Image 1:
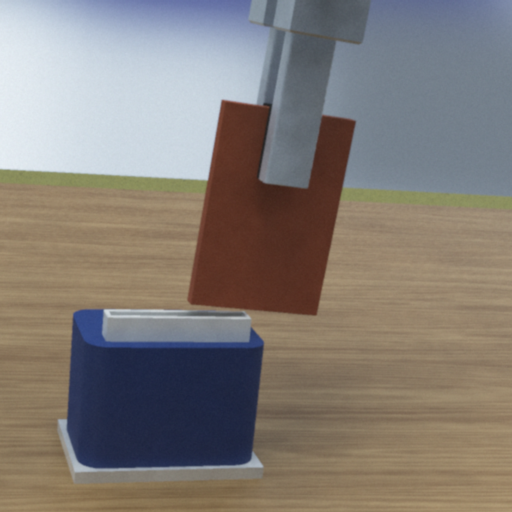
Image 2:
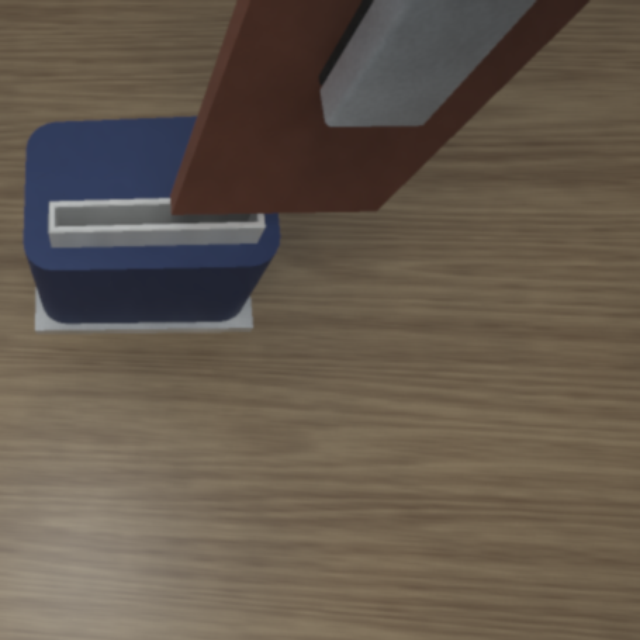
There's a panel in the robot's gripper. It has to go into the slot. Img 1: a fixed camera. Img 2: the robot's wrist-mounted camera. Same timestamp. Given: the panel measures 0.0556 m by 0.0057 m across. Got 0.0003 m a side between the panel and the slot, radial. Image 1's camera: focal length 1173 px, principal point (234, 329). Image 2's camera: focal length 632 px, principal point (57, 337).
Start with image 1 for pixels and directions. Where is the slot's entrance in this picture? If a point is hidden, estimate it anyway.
(178, 313)
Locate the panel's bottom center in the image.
(252, 308)
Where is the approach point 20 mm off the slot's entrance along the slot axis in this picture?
(182, 266)
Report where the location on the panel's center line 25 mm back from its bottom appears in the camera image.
(263, 250)
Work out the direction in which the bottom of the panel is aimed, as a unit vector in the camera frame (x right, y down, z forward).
[-0.17, 0.95, 0.27]
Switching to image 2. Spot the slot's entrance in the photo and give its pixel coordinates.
(154, 213)
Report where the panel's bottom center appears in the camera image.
(272, 204)
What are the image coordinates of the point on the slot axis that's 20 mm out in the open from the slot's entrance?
(159, 176)
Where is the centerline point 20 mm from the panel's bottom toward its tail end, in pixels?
(299, 163)
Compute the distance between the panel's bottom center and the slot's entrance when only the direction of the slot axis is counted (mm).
2.5
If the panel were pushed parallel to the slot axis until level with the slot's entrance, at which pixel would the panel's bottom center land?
(270, 208)
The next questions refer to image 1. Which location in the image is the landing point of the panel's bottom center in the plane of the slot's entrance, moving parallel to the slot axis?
(252, 314)
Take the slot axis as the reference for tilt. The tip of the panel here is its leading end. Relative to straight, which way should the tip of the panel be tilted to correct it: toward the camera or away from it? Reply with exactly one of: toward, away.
away
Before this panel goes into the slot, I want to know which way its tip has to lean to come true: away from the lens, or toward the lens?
Away from the lens
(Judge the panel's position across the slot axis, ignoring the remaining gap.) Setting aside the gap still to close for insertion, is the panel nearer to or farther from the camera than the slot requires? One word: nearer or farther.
farther
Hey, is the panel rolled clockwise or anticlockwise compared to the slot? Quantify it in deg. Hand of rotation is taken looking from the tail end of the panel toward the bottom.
2 degrees anticlockwise
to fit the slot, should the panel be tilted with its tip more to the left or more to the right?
right
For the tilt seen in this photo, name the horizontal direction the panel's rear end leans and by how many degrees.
Right, 5°
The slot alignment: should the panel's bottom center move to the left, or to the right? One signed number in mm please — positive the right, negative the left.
-30.2
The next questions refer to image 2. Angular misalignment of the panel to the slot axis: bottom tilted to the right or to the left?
Left
